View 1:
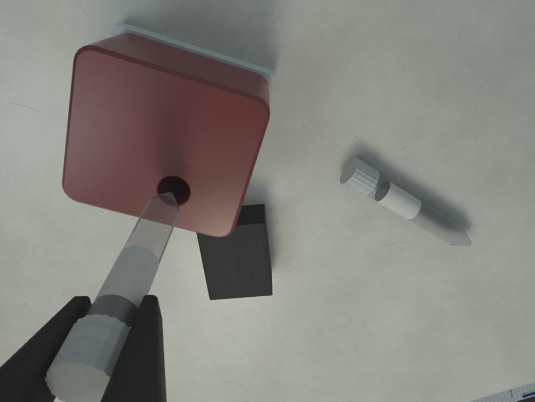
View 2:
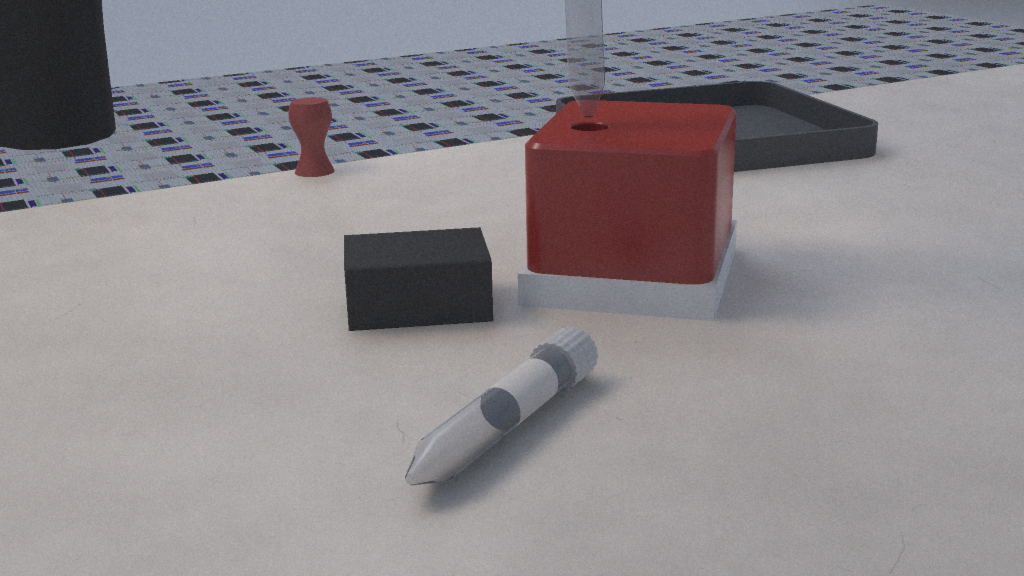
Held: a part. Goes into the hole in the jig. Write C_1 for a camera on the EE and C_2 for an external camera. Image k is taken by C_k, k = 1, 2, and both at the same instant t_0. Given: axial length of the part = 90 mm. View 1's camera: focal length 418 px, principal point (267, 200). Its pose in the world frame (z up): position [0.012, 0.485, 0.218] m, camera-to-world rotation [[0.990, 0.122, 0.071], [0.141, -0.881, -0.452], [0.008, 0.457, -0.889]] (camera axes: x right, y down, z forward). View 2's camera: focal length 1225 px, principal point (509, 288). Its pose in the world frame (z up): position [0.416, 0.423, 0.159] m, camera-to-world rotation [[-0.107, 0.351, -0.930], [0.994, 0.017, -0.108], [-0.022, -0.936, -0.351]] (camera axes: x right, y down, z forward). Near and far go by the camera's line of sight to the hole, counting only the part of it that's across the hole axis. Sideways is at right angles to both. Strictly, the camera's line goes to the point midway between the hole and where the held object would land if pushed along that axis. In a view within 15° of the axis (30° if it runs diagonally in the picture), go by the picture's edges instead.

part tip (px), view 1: (169, 195)
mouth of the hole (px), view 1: (173, 191)
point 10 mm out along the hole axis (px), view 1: (168, 202)
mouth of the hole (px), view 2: (589, 126)
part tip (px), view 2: (588, 116)
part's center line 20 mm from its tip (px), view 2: (585, 60)
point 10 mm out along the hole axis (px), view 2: (589, 98)
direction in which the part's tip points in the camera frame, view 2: [0.07, 0.94, 0.32]
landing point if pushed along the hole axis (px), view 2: (588, 125)
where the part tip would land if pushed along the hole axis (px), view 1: (171, 191)

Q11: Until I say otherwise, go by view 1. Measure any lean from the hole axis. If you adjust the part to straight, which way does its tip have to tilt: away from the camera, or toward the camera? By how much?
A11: Away from the camera, 3 degrees

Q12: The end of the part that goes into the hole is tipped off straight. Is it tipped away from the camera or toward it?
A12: toward

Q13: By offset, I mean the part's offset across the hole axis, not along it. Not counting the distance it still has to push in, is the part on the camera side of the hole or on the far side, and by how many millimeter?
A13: On the far side, 0.7 mm.

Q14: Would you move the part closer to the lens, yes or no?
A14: Yes

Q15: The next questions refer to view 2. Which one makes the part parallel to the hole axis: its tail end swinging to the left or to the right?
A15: right

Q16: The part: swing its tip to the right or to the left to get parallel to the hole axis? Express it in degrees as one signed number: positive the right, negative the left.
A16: -3
